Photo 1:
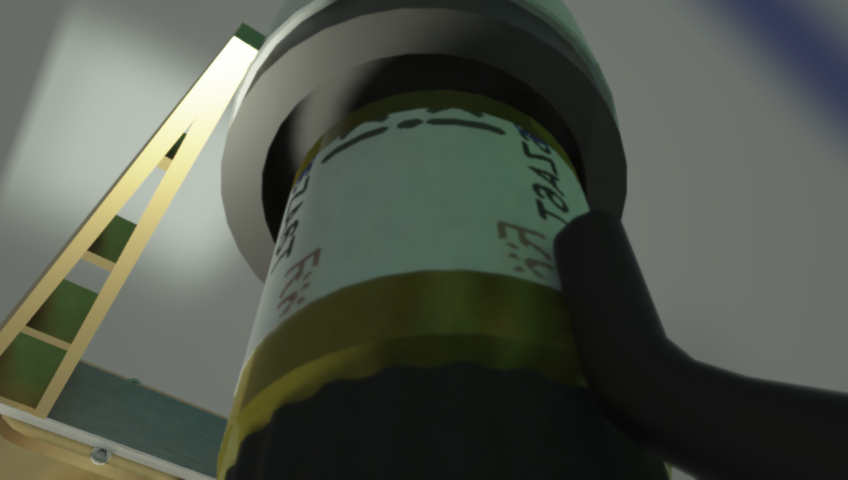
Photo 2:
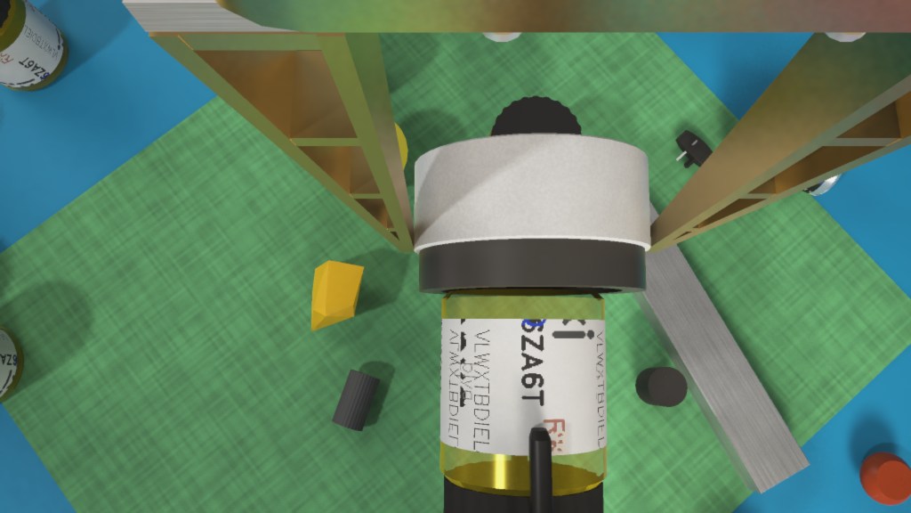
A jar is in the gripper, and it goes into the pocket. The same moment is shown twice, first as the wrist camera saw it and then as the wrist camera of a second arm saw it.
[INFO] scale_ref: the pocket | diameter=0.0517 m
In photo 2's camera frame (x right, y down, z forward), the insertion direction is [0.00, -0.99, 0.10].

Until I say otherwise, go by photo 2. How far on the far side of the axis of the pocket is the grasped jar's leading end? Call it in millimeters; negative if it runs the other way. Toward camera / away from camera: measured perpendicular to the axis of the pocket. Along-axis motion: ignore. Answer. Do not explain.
-0.5
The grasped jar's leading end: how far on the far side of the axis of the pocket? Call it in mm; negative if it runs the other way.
-0.5
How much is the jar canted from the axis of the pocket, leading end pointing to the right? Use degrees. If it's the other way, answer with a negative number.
0.5
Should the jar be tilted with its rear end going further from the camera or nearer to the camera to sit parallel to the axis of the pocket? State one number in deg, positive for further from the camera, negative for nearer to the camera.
0.1
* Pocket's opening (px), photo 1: (424, 208)
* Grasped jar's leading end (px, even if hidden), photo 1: (435, 217)
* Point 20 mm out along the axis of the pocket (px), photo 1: (424, 290)
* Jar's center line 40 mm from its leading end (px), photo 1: (442, 420)
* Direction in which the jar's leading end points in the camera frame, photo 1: [-0.02, -0.59, 0.80]
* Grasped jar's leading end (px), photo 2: (522, 292)
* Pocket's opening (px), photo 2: (530, 291)
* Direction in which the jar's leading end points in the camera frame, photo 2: [0.01, -0.99, 0.10]
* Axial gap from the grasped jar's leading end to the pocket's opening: 0.3 mm
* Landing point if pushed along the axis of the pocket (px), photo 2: (522, 291)
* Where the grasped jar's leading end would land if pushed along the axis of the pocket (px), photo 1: (435, 216)
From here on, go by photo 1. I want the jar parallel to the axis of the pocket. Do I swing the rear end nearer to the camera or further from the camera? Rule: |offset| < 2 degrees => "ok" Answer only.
ok
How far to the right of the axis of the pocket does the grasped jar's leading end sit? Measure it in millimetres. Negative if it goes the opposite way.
1.8
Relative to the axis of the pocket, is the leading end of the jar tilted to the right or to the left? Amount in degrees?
Left, 0.4 degrees
